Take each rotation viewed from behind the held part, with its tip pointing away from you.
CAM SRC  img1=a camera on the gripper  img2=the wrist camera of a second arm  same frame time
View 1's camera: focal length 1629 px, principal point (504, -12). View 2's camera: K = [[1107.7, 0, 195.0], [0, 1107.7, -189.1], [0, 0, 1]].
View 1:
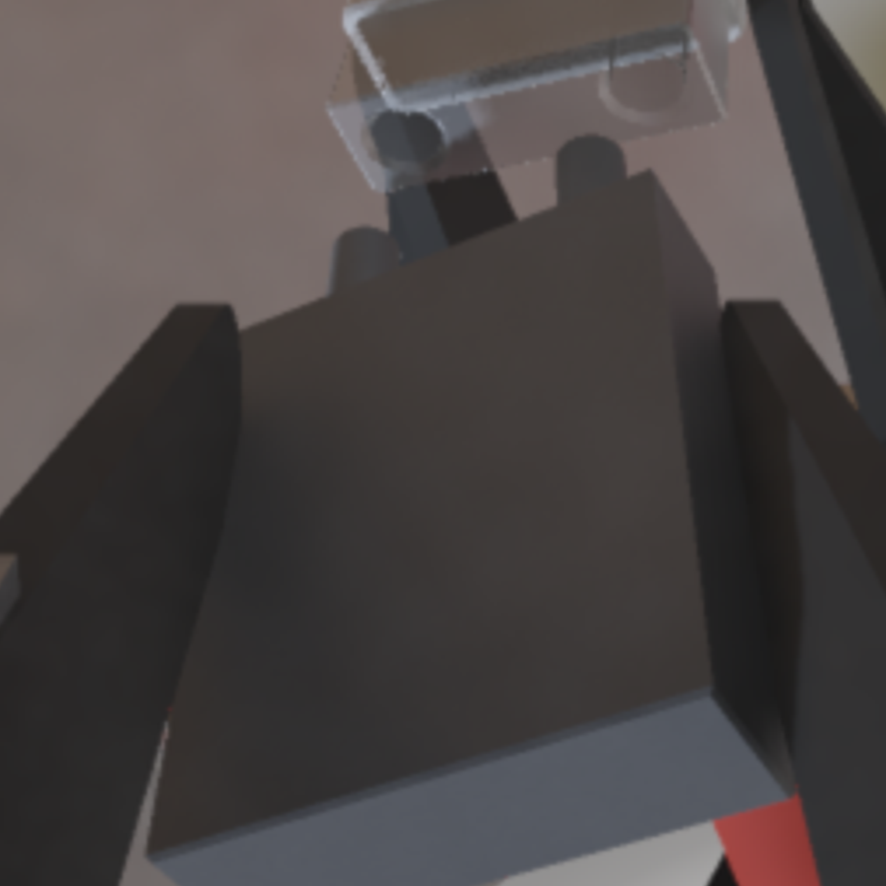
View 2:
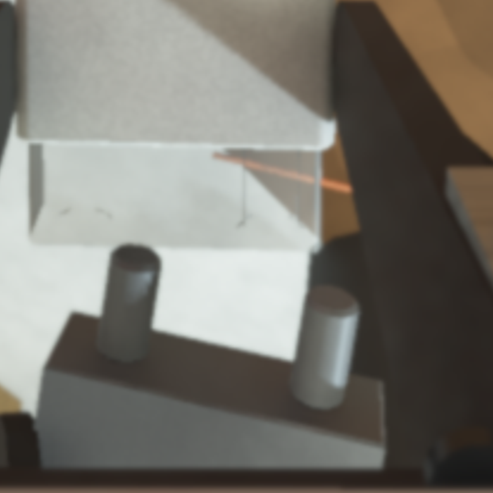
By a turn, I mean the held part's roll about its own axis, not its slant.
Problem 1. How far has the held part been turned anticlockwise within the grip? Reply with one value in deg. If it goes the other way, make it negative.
27
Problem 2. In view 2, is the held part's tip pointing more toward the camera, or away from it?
toward
